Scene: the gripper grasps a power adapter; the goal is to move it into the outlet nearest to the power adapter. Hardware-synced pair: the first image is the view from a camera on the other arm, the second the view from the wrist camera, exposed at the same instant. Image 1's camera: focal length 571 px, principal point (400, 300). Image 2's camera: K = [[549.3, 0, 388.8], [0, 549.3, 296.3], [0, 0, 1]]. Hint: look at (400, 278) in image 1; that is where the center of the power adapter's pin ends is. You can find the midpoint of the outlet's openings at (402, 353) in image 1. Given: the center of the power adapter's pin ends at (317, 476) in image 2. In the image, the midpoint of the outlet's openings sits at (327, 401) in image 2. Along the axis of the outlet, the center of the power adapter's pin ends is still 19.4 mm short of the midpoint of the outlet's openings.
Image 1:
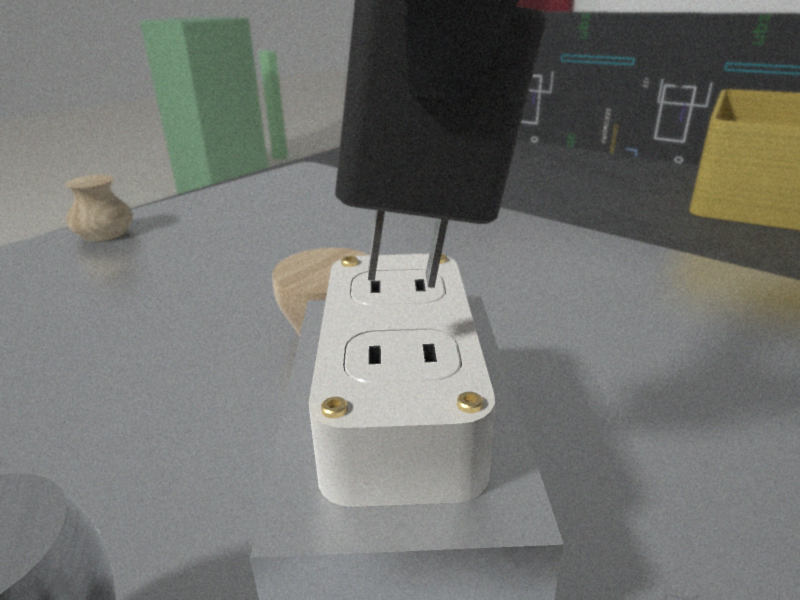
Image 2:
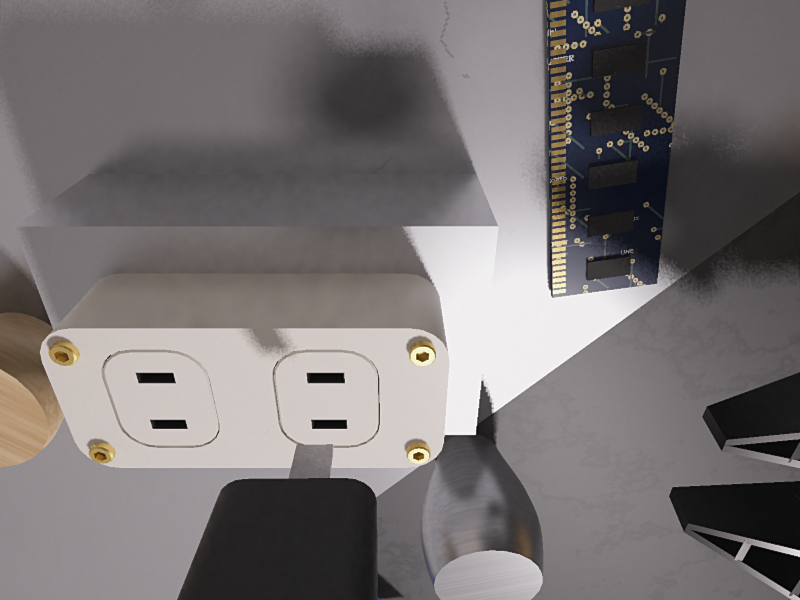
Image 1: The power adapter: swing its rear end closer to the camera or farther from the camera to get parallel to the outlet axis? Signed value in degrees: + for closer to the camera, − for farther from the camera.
0
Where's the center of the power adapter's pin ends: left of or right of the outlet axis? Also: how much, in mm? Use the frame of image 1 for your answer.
0.0 mm
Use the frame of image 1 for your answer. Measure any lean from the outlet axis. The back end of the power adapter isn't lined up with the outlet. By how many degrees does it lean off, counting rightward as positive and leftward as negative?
+10°
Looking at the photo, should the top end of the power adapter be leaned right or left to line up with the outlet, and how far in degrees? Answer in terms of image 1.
Left, 10°
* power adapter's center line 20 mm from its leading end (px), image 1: (415, 189)
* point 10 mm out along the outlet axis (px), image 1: (401, 316)
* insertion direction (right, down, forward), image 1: [0.02, 0.88, 0.48]
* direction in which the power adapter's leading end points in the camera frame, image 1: [-0.15, 0.86, 0.48]
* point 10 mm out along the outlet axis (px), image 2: (322, 437)
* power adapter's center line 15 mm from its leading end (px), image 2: (306, 542)
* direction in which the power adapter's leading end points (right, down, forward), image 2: [-0.01, -0.36, 0.93]
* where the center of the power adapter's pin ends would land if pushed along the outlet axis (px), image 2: (327, 401)
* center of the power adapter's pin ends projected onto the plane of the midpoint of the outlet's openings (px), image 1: (402, 353)
